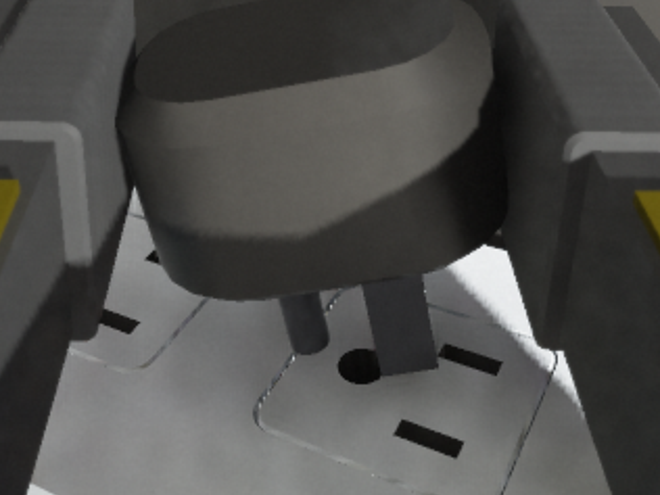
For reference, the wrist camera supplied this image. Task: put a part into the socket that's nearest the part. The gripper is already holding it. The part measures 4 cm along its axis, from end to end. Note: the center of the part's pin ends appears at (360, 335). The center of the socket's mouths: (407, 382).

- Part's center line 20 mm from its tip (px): (328, 196)
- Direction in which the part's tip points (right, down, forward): [0.21, 0.88, 0.42]
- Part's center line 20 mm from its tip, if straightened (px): (351, 193)
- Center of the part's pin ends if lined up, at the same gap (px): (406, 354)
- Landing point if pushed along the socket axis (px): (362, 363)

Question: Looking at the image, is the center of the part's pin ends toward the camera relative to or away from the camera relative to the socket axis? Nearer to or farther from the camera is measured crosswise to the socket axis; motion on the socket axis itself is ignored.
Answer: Away

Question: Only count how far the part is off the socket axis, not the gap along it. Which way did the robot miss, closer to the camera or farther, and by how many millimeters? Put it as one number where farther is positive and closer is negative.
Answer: +3 mm

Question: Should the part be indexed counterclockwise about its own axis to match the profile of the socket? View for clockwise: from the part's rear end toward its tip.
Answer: No

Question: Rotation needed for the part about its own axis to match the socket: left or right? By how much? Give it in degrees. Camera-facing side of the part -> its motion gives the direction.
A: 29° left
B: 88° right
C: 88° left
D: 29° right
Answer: A

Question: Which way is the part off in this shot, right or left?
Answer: It's off to the left.

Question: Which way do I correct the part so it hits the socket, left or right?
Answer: right

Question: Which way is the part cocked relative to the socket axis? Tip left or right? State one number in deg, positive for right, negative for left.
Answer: +7
